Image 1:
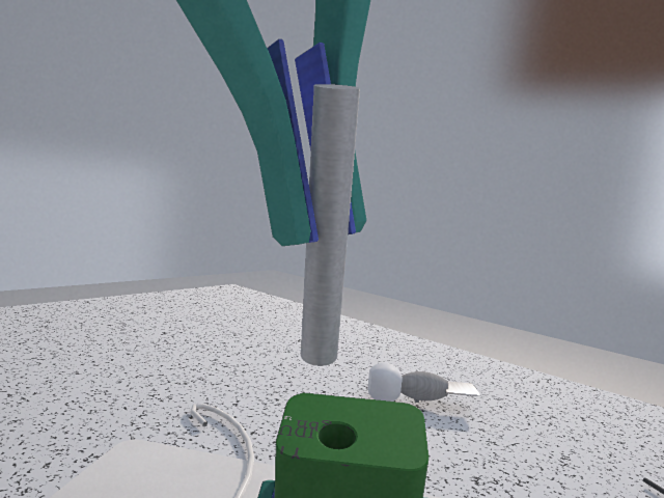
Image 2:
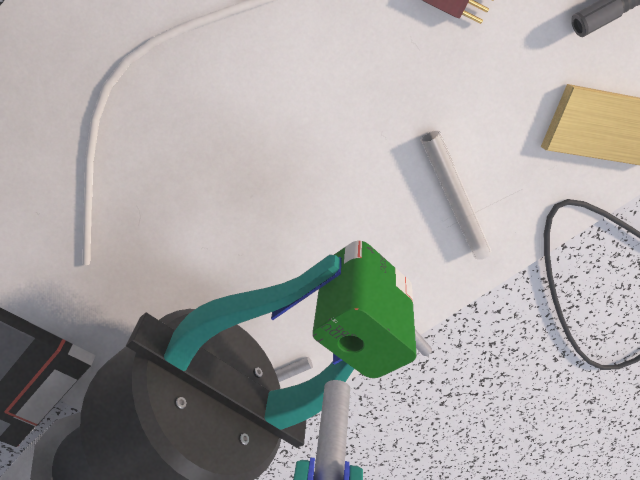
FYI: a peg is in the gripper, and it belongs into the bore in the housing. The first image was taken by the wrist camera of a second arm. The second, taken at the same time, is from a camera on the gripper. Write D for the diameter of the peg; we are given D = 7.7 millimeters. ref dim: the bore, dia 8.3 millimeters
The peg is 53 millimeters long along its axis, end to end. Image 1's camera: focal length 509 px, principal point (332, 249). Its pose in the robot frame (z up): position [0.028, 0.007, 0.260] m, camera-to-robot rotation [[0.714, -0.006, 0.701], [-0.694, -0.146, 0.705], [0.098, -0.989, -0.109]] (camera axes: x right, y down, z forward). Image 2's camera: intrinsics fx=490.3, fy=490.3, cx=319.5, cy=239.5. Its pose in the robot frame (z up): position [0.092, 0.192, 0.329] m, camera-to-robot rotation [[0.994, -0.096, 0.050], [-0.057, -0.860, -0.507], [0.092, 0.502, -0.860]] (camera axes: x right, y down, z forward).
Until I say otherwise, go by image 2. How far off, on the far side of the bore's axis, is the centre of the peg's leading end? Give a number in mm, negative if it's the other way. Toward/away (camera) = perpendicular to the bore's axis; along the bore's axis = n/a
-3.7
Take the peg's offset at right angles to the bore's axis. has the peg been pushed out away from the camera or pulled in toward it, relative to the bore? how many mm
pulled in toward the camera, 3.7 mm
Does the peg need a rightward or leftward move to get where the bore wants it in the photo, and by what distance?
Rightward, 3.3 mm
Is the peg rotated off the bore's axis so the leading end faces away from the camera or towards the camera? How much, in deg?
2 degrees towards
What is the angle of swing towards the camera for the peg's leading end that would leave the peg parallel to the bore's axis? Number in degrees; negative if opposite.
-2
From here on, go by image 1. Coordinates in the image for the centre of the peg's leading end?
(318, 355)
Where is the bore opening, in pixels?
(337, 434)
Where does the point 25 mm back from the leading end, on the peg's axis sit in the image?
(326, 243)
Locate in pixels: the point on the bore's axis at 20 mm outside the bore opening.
(342, 355)
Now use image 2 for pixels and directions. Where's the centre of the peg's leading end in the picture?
(337, 387)
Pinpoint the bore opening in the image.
(351, 344)
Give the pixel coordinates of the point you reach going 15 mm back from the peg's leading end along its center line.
(332, 435)
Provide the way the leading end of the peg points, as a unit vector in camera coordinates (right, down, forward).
[0.11, -0.66, 0.75]
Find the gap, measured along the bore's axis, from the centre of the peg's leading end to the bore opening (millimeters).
19.4
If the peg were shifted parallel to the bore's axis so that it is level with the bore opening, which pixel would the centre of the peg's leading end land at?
(341, 336)
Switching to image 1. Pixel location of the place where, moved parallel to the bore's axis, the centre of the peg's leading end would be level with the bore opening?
(315, 431)
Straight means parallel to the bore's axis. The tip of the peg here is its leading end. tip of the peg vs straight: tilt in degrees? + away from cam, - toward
+2°
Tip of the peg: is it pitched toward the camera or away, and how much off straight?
Away, 2°
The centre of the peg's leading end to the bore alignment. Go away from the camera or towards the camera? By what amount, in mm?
0.7 mm towards
